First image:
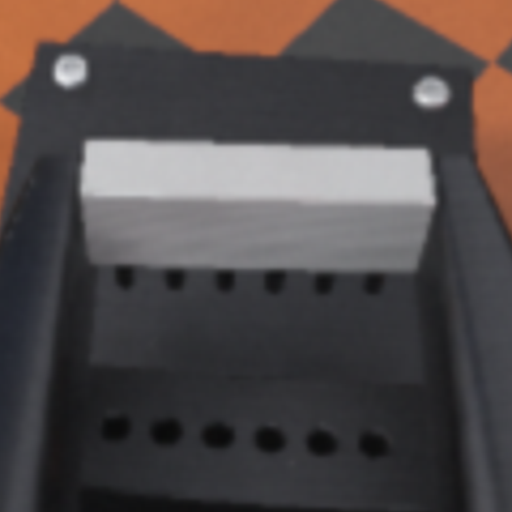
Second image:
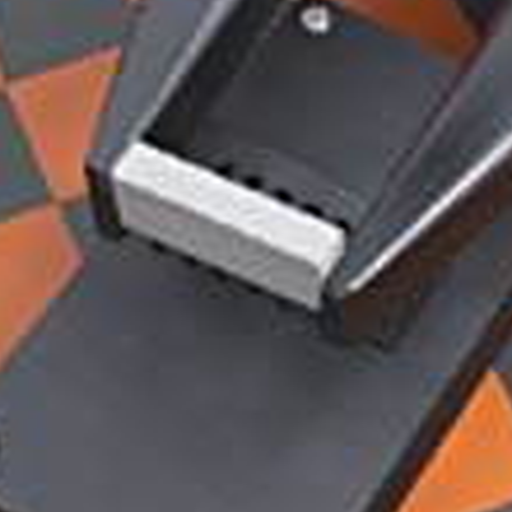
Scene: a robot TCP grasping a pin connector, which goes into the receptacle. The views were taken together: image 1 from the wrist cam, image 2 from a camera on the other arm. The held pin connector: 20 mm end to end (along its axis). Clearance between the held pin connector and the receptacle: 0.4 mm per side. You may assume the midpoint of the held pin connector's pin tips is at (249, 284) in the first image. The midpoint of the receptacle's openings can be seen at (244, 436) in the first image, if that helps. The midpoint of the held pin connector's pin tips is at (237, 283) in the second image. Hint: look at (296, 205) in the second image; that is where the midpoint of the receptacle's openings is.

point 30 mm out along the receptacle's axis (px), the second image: (289, 78)
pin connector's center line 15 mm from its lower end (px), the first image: (256, 204)
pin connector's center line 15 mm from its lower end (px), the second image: (228, 224)
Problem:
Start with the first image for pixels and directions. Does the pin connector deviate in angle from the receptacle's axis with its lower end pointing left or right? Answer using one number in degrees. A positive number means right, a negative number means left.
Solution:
-1
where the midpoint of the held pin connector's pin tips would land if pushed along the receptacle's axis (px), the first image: (249, 292)
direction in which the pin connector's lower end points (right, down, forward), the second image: [-0.01, 0.48, 0.88]
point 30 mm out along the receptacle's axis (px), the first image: (249, 284)
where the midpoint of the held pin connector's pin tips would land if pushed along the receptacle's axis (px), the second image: (238, 289)
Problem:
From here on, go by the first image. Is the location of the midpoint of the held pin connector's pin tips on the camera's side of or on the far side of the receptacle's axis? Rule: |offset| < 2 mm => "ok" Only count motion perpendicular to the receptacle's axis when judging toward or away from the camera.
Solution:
far side
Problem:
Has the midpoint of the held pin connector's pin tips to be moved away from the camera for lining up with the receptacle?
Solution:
no
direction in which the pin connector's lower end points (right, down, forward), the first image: [-0.05, 0.68, 0.73]
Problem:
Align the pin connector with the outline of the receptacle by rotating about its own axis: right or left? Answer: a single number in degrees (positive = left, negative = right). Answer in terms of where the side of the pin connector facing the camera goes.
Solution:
4
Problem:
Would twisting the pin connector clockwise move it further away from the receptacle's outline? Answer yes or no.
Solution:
No
